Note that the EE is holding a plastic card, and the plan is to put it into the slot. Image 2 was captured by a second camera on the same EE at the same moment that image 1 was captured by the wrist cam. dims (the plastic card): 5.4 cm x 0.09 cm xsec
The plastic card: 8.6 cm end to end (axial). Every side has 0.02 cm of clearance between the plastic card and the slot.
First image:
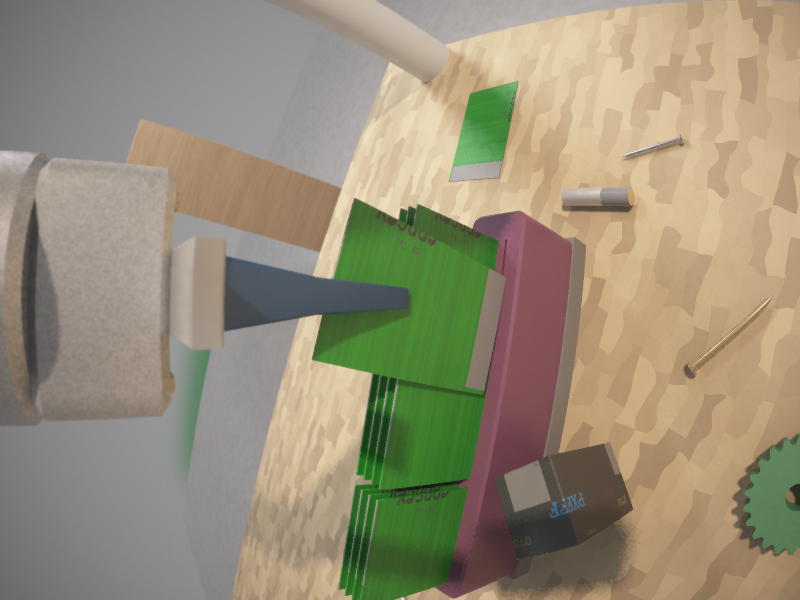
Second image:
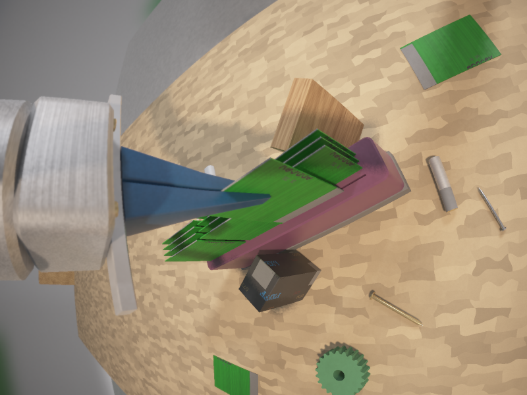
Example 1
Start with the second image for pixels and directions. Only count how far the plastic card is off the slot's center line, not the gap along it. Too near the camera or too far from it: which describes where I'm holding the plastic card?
Too far from it.
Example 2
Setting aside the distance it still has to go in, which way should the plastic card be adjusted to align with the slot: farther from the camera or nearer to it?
Nearer
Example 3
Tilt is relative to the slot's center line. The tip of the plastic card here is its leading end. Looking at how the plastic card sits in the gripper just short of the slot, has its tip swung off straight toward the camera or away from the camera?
Its tip has swung 5° away from the camera.
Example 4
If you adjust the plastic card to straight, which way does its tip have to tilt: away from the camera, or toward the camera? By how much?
Toward the camera, 5 degrees
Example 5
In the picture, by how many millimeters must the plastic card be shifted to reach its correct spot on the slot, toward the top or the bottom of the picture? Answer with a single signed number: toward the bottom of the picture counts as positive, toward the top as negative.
-13 mm
